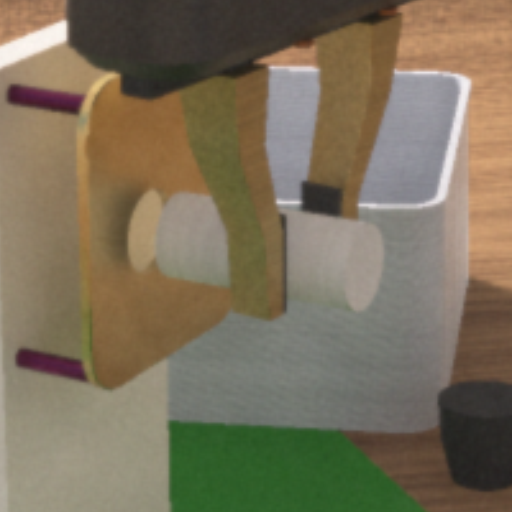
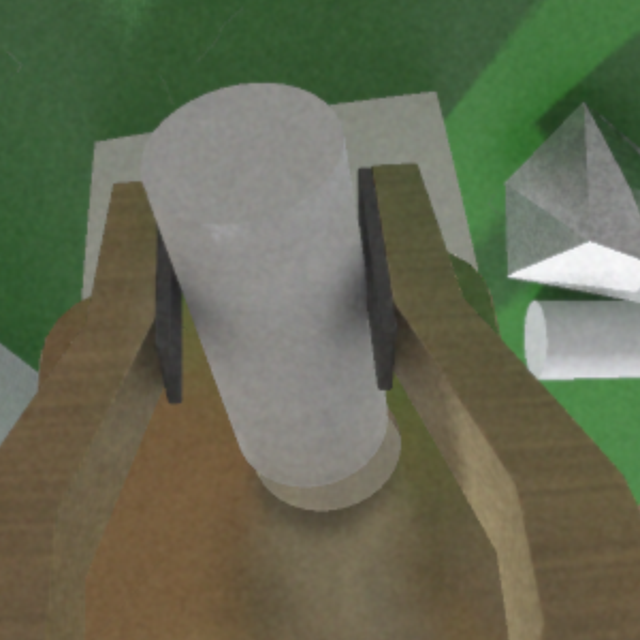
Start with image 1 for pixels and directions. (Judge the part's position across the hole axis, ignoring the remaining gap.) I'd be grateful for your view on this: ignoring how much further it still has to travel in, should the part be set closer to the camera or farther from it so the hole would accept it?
closer
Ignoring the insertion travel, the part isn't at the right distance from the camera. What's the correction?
Bring it closer to the camera.
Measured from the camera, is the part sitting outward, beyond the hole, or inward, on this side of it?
Outward
